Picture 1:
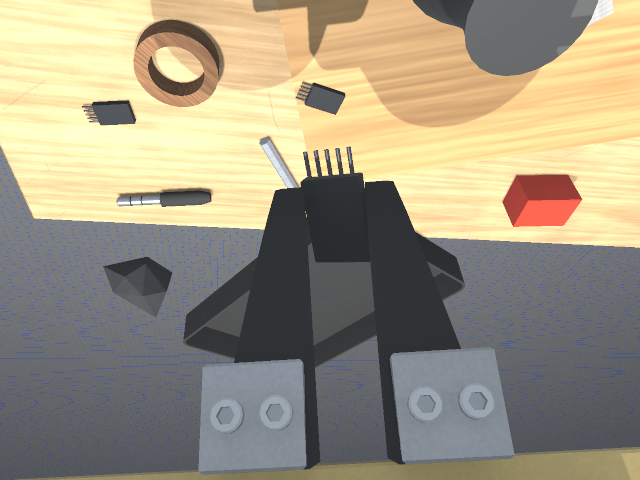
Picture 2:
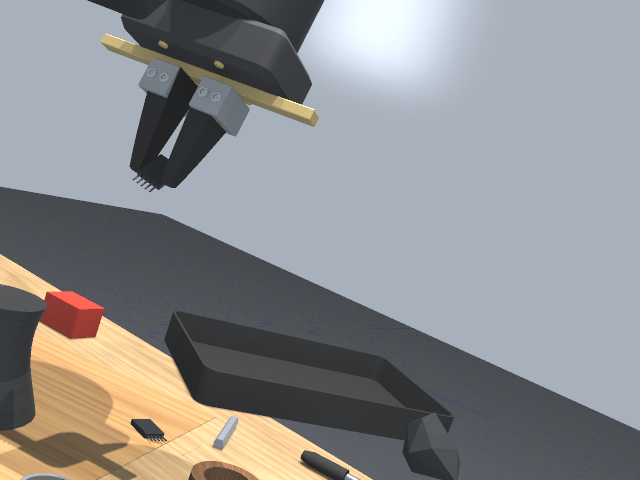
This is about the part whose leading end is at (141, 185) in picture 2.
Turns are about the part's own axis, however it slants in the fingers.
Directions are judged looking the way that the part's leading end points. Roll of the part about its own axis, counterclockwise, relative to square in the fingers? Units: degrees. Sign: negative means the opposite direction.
+20
